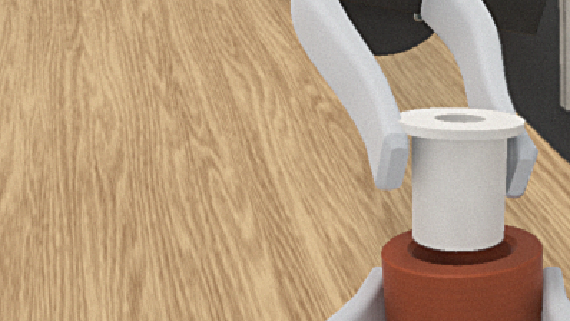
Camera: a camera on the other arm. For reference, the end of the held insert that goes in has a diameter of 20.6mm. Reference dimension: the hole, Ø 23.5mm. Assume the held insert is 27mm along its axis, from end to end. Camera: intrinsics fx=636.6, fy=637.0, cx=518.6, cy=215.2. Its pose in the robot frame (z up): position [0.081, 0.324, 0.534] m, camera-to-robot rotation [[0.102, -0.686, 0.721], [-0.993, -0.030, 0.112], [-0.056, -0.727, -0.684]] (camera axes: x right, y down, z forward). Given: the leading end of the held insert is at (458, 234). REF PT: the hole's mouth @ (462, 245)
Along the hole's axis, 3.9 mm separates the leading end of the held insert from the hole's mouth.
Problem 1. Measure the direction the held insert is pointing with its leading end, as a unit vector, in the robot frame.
[-0.43, 0.05, -0.90]
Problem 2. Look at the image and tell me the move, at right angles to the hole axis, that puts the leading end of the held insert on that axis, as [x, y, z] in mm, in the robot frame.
[3.3, -0.2, -1.6]
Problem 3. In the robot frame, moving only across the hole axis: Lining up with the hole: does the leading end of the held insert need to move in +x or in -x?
+x
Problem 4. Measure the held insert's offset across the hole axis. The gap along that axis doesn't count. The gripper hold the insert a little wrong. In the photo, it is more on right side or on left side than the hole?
Left side
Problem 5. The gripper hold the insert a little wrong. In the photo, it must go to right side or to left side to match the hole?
Right side
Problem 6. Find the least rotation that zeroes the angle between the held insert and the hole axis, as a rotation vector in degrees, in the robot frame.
[-3, 1, 1]
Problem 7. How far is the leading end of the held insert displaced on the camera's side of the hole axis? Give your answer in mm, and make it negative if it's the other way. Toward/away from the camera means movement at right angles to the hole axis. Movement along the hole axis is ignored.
3.6
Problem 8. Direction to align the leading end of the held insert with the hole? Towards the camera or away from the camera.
Away
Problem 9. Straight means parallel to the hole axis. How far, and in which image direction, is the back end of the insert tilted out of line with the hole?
3° to the right
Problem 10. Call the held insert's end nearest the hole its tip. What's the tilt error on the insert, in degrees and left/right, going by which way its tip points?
3° left
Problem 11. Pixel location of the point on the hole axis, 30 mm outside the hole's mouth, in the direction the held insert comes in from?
(458, 117)
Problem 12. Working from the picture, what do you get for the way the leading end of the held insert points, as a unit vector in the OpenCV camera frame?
[-0.04, 0.95, 0.31]
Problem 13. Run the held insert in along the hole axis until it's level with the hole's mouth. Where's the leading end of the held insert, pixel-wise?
(458, 250)
